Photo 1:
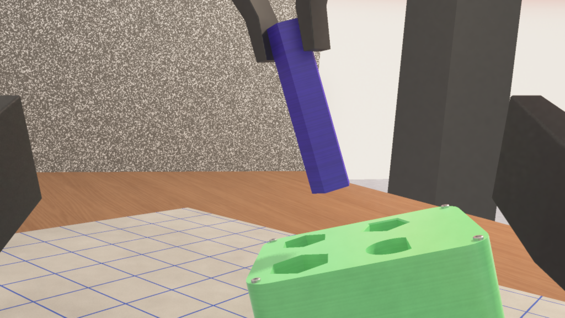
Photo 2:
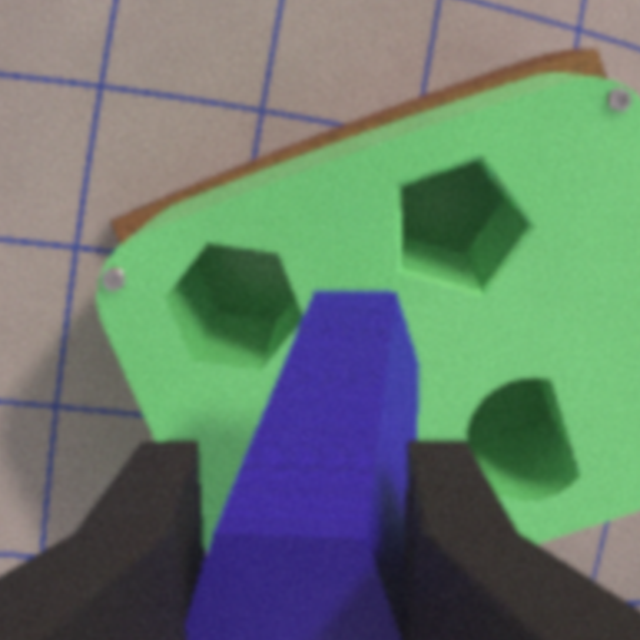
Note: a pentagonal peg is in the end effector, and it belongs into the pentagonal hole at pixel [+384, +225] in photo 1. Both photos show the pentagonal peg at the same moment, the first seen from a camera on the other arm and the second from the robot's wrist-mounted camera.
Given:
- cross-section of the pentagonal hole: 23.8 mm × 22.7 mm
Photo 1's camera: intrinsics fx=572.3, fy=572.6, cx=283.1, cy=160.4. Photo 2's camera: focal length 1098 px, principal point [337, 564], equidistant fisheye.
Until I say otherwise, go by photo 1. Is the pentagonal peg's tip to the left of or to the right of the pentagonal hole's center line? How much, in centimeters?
2.18 cm left

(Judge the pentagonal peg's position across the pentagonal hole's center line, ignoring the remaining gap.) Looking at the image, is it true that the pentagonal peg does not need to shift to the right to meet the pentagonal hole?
No

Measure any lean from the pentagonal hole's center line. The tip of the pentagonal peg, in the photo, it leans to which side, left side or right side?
right

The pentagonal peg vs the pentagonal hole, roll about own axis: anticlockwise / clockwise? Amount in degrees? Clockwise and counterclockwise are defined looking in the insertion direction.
21° clockwise

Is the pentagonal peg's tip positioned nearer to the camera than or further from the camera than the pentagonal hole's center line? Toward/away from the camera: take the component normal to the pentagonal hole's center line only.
Nearer

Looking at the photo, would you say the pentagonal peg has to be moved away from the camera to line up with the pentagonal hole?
Yes
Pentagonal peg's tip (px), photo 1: [332, 188]
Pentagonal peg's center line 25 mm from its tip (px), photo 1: [319, 140]
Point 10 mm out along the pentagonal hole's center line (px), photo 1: [380, 206]
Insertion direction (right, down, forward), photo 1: [0.22, 0.97, 0.08]
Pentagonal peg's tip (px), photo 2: [355, 344]
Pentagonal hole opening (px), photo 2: [459, 227]
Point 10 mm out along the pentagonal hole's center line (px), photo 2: [464, 236]
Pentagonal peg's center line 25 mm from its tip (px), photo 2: [343, 396]
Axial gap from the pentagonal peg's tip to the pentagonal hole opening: 2.53 cm
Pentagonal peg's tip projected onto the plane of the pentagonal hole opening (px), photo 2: [356, 307]
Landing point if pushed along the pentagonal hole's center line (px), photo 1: [343, 236]

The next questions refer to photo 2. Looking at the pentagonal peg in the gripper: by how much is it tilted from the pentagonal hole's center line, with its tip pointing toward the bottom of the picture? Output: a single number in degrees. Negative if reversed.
-1
